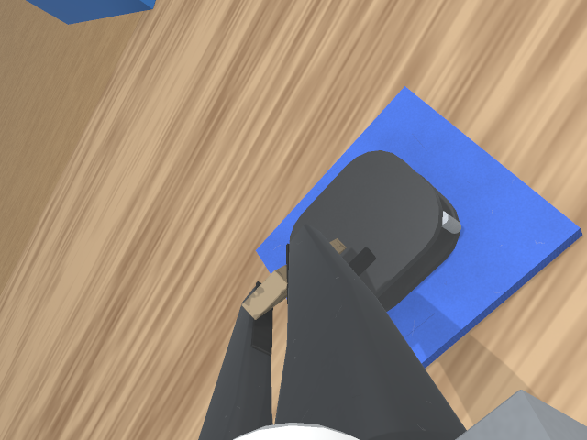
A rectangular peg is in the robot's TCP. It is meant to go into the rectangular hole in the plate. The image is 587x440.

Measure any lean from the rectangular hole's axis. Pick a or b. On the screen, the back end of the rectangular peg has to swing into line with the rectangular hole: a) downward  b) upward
b
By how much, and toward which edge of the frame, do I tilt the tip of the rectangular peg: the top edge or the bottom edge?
12° toward the bottom edge
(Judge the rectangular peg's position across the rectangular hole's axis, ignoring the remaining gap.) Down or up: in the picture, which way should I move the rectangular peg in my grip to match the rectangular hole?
down
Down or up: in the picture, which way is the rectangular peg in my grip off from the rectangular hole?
up
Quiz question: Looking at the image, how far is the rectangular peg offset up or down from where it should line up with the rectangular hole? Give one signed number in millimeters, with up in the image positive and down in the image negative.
+1 mm
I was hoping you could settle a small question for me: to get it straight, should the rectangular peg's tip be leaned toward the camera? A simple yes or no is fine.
Yes
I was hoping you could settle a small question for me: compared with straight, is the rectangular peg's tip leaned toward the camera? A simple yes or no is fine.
No
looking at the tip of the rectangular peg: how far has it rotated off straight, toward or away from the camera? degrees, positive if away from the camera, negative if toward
+21°
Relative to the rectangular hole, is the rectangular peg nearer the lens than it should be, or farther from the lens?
Farther
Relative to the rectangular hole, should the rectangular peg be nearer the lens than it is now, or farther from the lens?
Nearer
